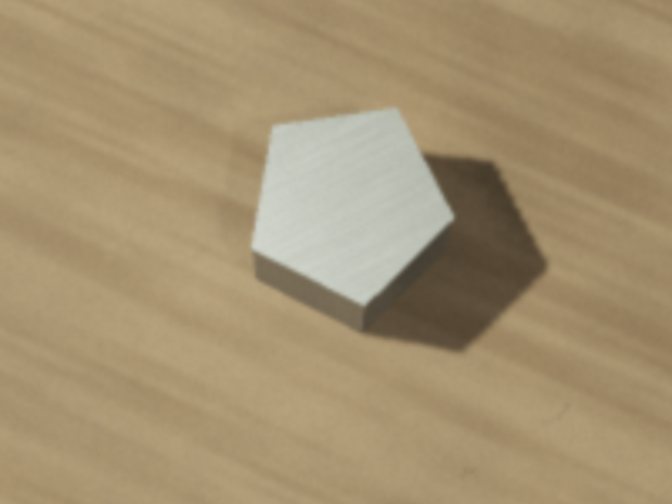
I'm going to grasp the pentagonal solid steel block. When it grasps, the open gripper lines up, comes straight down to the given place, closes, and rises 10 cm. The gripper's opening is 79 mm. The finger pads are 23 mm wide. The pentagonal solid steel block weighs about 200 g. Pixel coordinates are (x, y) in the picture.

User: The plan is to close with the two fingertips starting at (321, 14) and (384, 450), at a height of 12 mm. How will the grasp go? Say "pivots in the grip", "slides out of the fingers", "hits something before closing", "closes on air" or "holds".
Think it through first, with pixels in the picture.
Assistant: Way in: clear.
The fingers overlap it by 21 mm from their tips.
Width at the pads: 32 mm
Once gripped, the pads press on it head-on.
Weight: about 200 g
Center of mass: (347, 219), 1 mm horizontally from the middle of where it's gripped
The pads can hold that.
Answer: holds
